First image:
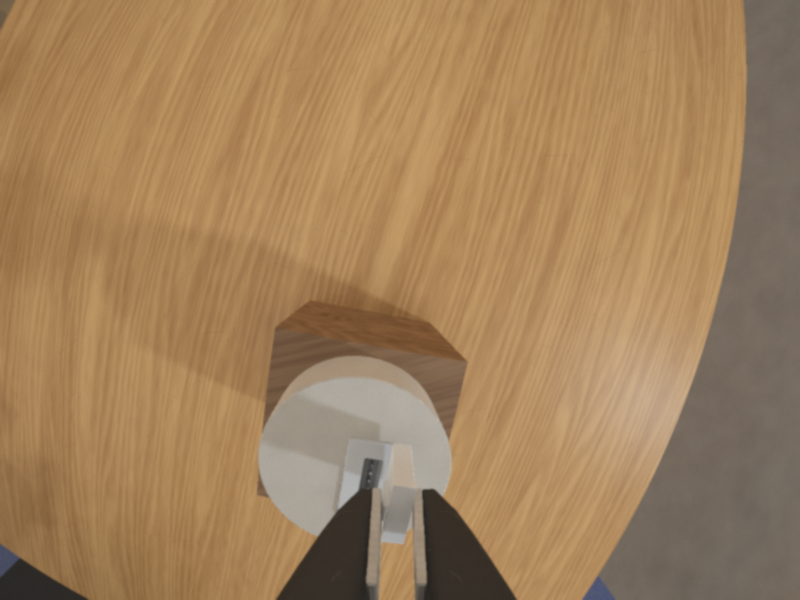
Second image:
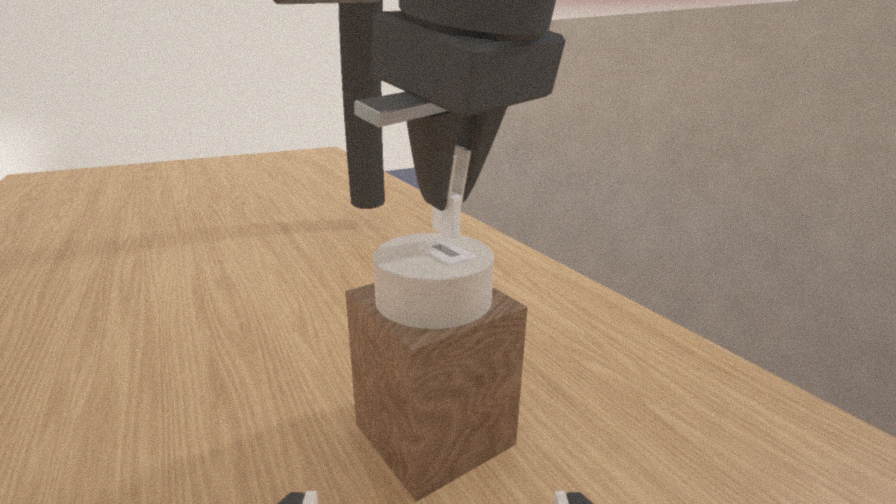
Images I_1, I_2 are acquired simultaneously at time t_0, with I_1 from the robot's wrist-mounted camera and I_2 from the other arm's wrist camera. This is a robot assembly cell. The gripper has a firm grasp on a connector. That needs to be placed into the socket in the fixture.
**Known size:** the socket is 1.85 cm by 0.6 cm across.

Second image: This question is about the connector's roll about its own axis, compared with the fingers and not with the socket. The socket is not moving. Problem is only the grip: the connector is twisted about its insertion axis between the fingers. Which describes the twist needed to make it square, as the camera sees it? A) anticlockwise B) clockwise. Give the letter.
A
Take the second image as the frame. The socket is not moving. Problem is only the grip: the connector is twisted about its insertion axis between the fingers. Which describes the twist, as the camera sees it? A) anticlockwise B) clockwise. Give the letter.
B
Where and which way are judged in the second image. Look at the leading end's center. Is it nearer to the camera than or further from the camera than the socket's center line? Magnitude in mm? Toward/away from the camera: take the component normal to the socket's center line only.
further, 12.0 mm
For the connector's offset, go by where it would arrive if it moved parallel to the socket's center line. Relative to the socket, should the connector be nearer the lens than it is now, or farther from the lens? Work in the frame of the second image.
Nearer
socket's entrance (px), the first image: (369, 483)
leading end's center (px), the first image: (397, 468)
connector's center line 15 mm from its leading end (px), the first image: (398, 497)
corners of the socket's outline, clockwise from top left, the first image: (364, 457), (383, 460), (373, 507), (355, 505)
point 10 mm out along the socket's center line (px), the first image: (369, 500)
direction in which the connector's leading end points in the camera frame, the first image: [-0.02, -0.17, 0.99]
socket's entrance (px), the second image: (445, 250)
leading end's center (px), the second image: (445, 233)
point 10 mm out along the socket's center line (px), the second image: (446, 232)
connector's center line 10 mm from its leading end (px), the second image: (446, 216)
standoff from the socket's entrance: 5.3 mm
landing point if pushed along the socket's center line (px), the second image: (445, 242)
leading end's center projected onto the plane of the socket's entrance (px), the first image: (396, 460)
